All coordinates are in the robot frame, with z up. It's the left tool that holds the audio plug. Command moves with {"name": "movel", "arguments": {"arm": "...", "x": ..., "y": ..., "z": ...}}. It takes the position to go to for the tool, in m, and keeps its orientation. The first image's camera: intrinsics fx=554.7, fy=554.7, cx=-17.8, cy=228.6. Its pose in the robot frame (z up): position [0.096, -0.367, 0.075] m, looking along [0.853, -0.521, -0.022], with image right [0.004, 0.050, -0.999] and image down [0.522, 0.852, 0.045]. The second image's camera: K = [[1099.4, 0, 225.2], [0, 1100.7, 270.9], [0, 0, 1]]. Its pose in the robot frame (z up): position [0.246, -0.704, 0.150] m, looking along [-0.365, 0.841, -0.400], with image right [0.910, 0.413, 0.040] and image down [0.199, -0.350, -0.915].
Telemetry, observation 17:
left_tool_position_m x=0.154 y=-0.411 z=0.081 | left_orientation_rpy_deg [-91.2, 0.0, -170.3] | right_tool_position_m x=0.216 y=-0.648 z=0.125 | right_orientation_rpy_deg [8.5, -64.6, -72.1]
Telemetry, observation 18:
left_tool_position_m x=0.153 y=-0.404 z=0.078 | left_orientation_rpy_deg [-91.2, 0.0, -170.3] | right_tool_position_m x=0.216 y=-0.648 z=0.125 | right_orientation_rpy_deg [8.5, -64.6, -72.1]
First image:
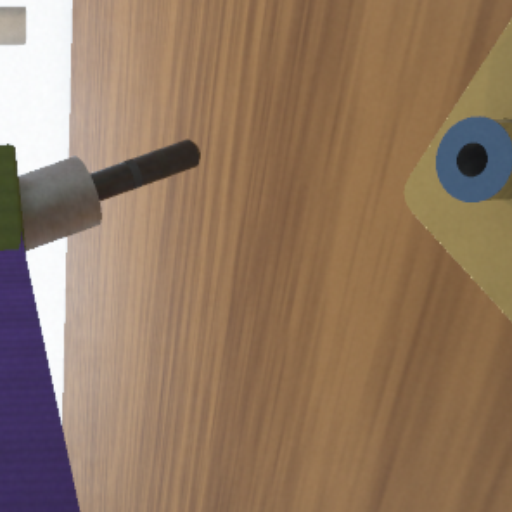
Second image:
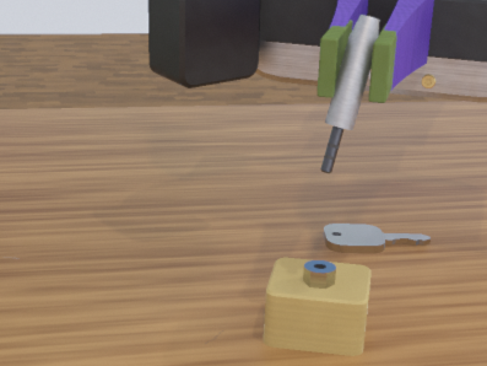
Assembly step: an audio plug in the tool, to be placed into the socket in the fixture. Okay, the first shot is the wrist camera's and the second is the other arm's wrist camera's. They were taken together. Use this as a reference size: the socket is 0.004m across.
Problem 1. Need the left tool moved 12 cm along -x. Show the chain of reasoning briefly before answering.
Now at x=0.153 y=-0.404 z=0.078
Move by x=-0.120 y=0.000 z=0.000
x: 0.153 - 0.120 = 0.033
y: -0.404 + 0.000 = -0.404
z: 0.078 + 0.000 = 0.078
Final answer: {"name": "movel", "arguments": {"arm": "left", "x": 0.033, "y": -0.404, "z": 0.078}}
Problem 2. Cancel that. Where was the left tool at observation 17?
x=0.154 y=-0.411 z=0.081
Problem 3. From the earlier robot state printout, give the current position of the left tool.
x=0.153 y=-0.404 z=0.078
